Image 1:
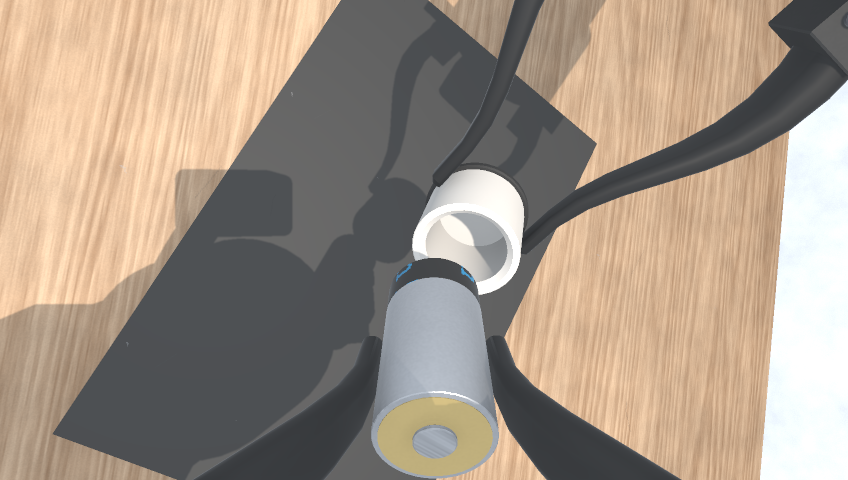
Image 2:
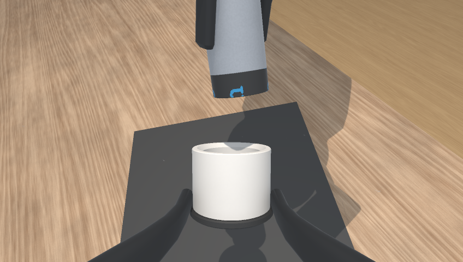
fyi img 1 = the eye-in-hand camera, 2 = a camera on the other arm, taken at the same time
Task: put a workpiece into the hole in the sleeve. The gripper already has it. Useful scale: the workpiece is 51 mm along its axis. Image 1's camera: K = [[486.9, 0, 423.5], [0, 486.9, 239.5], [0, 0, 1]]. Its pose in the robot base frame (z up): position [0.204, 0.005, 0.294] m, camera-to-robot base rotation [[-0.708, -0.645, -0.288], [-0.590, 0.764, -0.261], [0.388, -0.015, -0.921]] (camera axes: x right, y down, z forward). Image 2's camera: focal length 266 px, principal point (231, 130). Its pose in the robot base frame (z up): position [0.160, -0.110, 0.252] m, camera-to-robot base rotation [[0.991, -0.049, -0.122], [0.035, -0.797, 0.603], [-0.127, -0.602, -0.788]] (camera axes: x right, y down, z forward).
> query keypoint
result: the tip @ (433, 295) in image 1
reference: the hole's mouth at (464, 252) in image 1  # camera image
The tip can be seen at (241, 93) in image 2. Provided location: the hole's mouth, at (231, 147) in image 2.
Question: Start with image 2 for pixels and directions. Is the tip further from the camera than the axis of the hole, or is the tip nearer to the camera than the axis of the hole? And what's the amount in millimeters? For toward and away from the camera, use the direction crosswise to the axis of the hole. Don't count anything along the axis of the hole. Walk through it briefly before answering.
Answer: Image 2: tip at (241, 93), hole at (231, 147)
Image 1: tip at (433, 295), hole at (464, 252)
Let g be the gap along the axis, d the offset away from image 2's camera, and s the offset to the right in image 2
s ≈ 4.4 mm
In image 2 it looks 25.1 mm out along the axis: 0.99 g + 0.15 d = 25.1
In image 1 it looks 14.5 mm out along the axis: 0.56 g + 0.73 d - 0.4 s = 14.5
Solving: g = 24.9 mm, d = 3.2 mm
=> 3.2 mm further
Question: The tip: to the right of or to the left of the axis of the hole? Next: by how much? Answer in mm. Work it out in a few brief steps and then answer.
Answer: Tip at (241, 93), hole at (231, 147)
Gap along the axis ≈ 24.9 mm
Pushed straight in, it lands at (240, 146)
Its miss has a component of 9.4 px to the right
Scale that way ≈ 2.13 px/mm
Offset = 9.4 / 2.13 = 4.4 mm
=> 4.4 mm right
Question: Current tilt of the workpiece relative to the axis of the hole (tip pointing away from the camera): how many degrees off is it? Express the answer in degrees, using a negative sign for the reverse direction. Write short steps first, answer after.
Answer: Tip at (241, 93)
30 mm back along its center line: (232, 25)
If it were straight, that would be at (241, 27)
The difference has a component of 3.4 px nearer to the camera
At about 0.67 px/mm, that's 3.4 / 0.67 = 5.1 mm
Its rear end leans asin(5.1 / 30) = 10° that way, so its tip points further from the camera
=> 10
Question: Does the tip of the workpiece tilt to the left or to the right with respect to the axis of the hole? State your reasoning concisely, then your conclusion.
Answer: Tip at (241, 93)
30 mm back along its center line: (232, 25)
If it were straight, that would be at (241, 27)
The difference has a component of 8.5 px to the left
At about 2.23 px/mm, that's 8.5 / 2.23 = 3.8 mm
Its rear end leans asin(3.8 / 30) = 7° that way, so its tip points to the right
=> Right
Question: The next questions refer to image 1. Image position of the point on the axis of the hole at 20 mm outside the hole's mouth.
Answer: (454, 288)
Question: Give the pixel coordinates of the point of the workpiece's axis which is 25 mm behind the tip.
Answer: (434, 354)
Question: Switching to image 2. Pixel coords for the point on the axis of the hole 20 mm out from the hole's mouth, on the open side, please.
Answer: (231, 103)
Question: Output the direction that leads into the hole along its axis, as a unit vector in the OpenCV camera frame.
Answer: [0.00, 1.00, 0.09]
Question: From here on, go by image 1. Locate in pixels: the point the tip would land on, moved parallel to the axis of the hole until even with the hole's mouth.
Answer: (448, 249)
